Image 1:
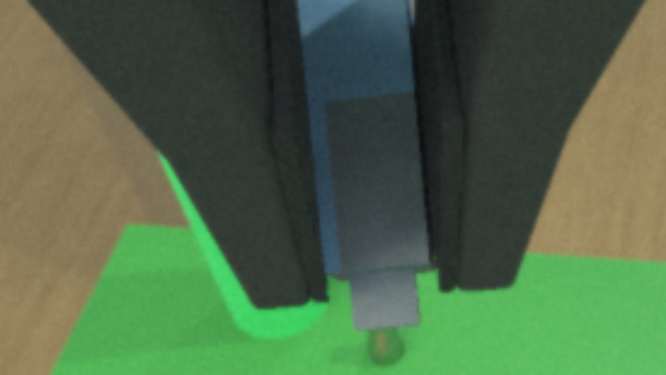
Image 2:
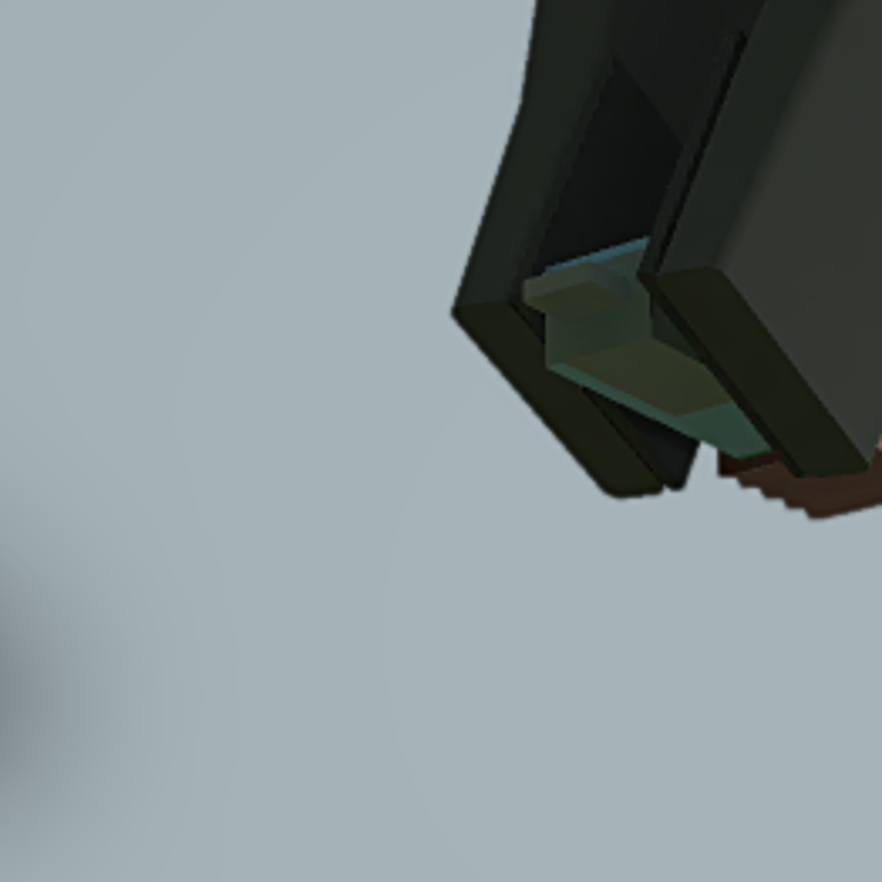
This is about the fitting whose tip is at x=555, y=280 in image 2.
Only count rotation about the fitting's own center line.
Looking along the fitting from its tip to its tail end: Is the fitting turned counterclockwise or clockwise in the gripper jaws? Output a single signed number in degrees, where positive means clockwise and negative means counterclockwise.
-7
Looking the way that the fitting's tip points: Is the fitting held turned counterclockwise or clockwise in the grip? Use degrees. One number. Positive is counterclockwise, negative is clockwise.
-7
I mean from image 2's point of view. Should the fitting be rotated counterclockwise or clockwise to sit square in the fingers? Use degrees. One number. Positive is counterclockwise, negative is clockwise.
-7
